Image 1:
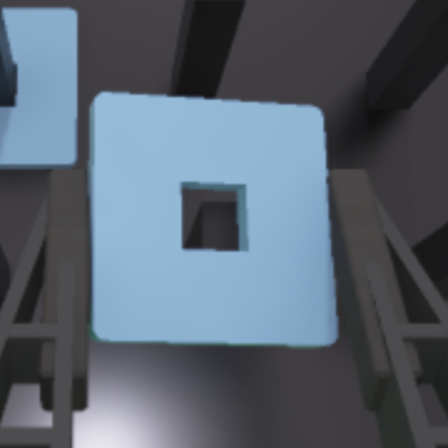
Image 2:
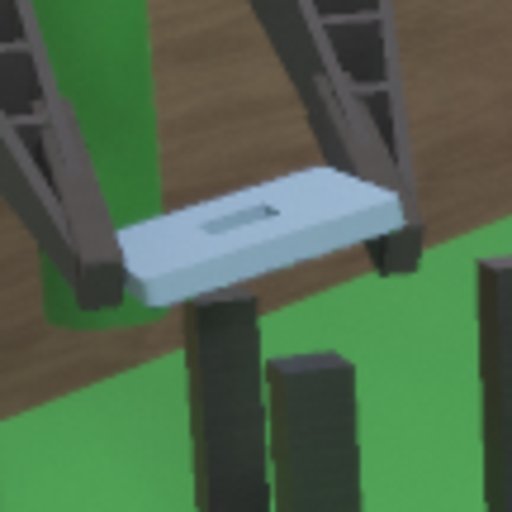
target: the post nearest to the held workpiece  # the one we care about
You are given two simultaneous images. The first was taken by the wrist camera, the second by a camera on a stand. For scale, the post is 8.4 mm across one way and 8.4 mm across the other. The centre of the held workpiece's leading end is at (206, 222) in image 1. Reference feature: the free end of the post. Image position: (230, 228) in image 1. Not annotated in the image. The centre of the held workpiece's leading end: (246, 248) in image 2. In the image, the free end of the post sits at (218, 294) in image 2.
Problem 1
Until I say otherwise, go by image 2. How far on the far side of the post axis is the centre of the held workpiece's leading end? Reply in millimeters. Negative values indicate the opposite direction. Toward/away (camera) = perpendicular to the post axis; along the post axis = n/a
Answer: 1
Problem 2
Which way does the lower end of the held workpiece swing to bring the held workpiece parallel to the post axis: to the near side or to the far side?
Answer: Near side
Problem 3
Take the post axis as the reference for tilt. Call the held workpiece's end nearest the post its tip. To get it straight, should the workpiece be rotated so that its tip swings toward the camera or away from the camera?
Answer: Toward the camera
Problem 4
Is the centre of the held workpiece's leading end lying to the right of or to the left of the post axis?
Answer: Right
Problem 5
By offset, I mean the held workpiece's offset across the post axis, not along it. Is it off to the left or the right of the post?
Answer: right
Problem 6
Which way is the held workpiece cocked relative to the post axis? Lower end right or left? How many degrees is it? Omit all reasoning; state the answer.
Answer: Right, 12°
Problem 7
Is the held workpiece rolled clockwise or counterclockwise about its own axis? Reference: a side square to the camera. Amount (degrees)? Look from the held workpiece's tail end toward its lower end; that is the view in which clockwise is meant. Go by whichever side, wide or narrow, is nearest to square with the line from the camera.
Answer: Counterclockwise, 12°
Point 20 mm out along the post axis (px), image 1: (248, 195)
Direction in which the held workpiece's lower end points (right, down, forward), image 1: [-0.20, 0.30, 0.93]
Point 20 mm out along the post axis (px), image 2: (209, 144)
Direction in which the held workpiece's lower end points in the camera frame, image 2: [0.25, 0.93, 0.26]
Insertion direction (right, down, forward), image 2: [0.05, 0.97, 0.23]
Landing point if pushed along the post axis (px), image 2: (248, 290)
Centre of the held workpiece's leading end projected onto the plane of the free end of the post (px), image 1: (202, 230)
